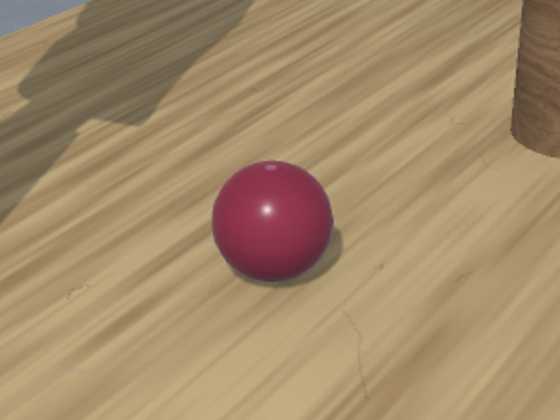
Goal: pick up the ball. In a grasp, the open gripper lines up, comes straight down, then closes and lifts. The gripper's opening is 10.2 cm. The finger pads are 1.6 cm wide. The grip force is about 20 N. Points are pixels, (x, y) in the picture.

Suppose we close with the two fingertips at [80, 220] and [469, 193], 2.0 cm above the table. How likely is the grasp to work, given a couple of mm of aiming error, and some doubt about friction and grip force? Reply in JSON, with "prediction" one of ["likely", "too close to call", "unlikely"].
{"prediction": "too close to call"}
